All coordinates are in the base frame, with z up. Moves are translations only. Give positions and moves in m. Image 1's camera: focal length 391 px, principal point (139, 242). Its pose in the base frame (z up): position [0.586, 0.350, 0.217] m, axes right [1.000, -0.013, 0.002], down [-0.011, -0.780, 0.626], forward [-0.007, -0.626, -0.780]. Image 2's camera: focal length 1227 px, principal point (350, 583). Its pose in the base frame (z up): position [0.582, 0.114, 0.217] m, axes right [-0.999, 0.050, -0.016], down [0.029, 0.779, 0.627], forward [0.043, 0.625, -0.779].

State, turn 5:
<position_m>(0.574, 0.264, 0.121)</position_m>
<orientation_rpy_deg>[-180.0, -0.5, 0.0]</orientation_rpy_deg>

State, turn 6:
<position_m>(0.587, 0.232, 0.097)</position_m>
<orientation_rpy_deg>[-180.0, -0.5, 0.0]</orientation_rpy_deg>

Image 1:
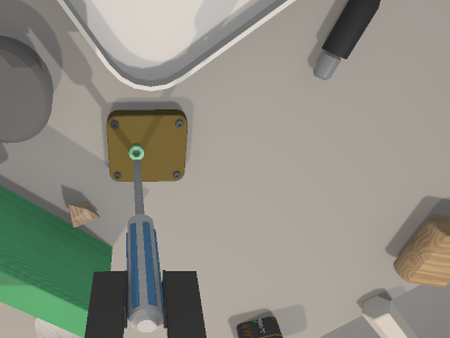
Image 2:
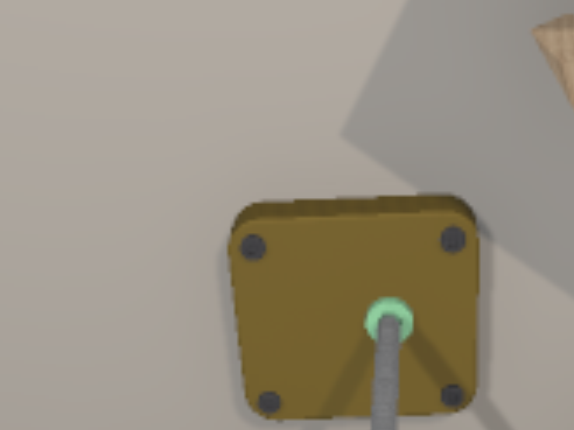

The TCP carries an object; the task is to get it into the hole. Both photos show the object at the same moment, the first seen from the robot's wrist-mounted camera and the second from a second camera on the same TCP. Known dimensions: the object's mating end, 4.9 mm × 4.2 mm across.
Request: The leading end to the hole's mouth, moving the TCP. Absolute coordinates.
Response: (0.587, 0.235, 0.090)
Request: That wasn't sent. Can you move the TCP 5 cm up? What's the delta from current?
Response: (0.000, 0.000, 0.050)
